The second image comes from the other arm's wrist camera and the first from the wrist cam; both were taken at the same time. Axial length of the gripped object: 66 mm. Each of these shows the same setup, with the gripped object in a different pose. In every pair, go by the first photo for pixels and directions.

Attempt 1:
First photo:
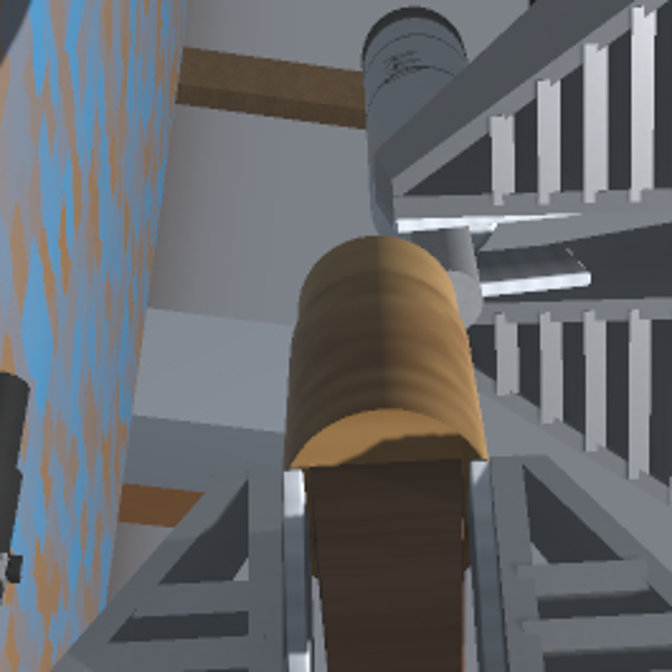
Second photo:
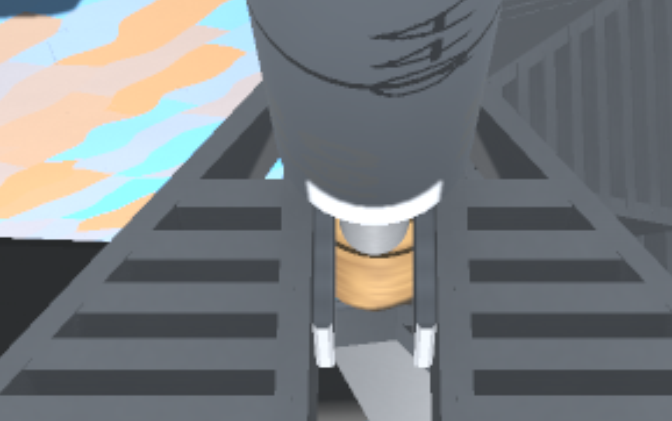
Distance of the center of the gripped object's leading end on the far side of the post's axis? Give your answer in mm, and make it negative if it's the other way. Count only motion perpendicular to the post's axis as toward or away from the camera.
0.1

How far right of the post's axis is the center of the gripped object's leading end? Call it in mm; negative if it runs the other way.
-6.2

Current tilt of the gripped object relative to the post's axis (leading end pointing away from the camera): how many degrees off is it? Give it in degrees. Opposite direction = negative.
0.0
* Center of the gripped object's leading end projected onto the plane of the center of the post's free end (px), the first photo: (377, 310)
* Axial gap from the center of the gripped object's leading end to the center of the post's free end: 0.2 mm

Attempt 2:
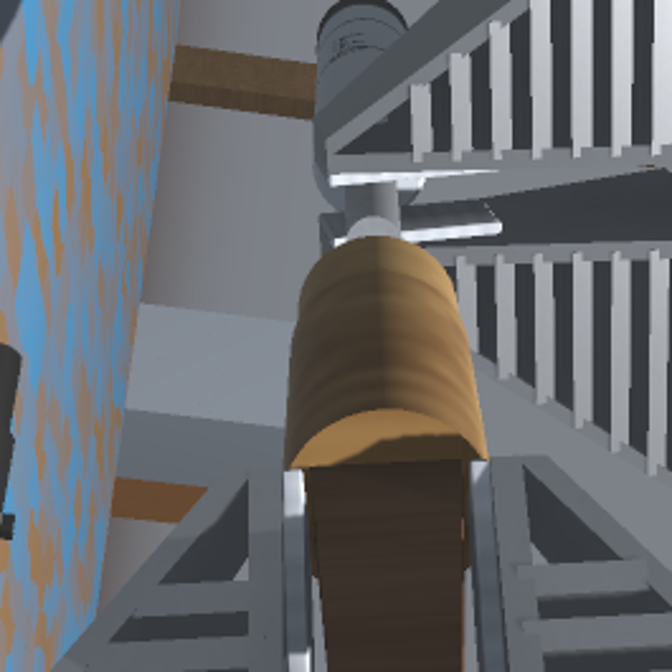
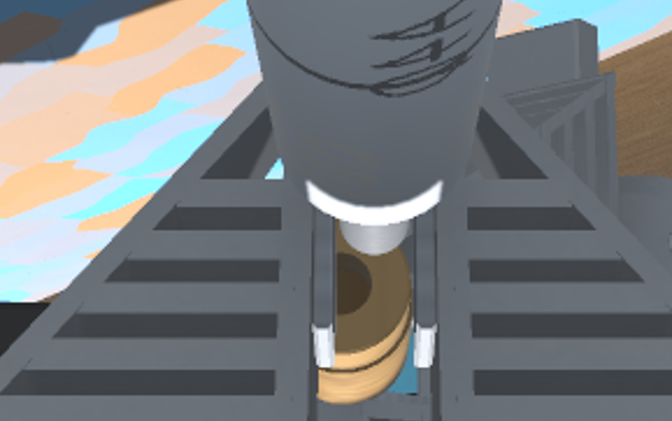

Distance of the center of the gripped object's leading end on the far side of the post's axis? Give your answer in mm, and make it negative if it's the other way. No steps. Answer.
-3.2

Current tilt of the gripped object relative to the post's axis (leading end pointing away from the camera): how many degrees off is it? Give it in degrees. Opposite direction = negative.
0.0
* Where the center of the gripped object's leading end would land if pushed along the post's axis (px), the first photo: (372, 212)
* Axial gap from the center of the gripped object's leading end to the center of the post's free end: 28.2 mm

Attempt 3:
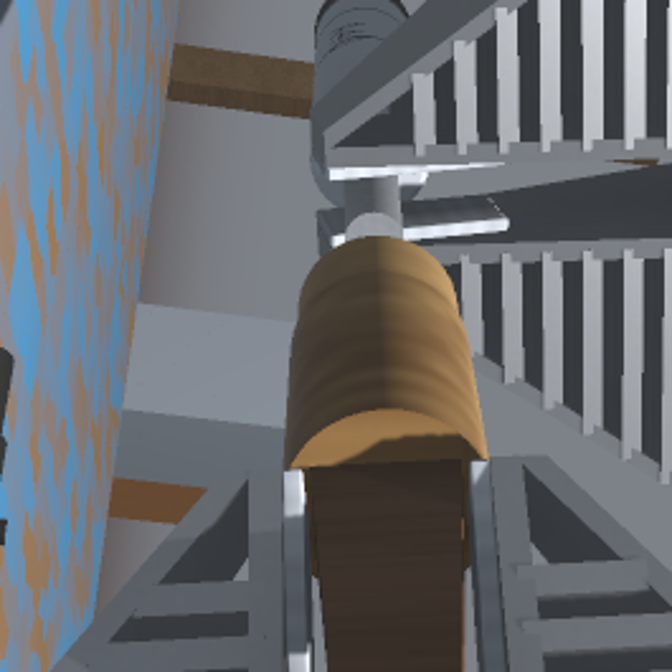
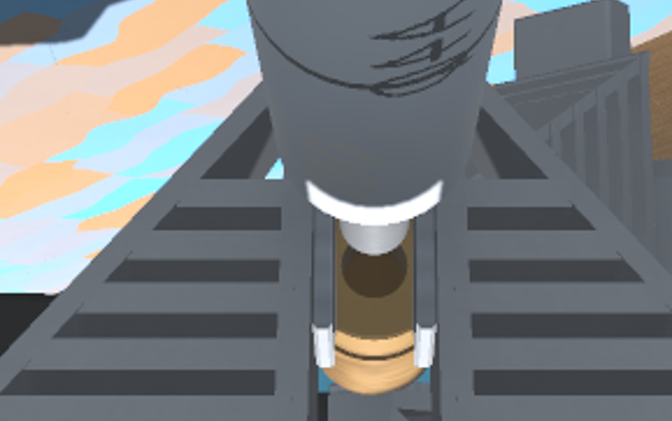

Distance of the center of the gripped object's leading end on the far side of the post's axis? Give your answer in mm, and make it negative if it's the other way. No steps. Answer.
0.0

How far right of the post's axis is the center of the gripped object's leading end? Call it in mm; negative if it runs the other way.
0.0

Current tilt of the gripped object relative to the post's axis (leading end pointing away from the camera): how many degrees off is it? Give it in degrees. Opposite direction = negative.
0.0
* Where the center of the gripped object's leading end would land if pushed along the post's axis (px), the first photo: (374, 240)
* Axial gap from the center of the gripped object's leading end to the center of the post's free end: 19.1 mm

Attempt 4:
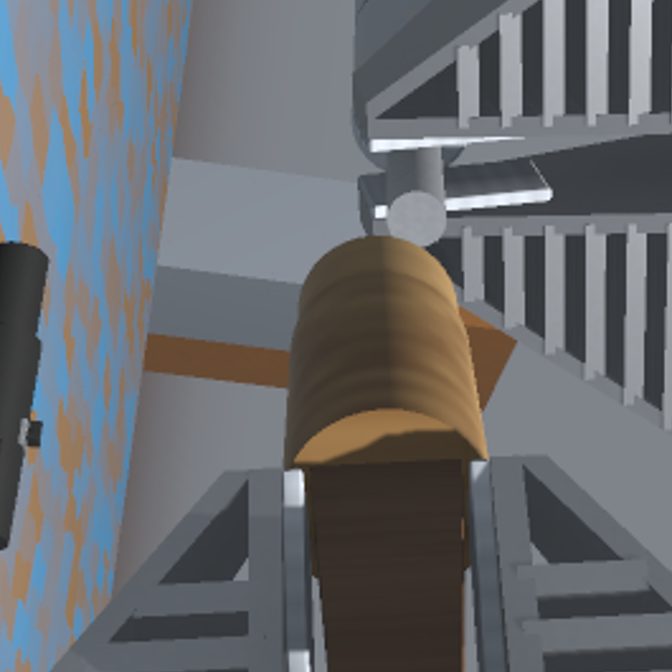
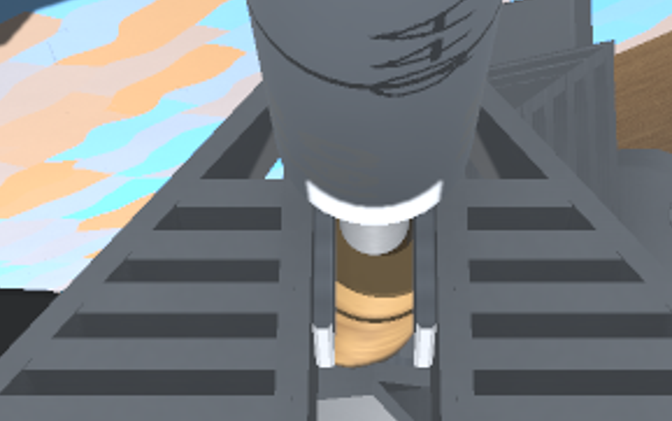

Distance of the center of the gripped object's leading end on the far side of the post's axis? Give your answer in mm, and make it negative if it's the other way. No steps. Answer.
0.9

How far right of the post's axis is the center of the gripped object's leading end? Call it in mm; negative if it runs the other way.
-3.6

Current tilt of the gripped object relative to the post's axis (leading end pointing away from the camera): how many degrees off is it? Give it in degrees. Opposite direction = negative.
4.4
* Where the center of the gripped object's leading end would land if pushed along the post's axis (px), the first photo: (377, 229)
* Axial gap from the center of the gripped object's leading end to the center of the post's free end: 18.2 mm
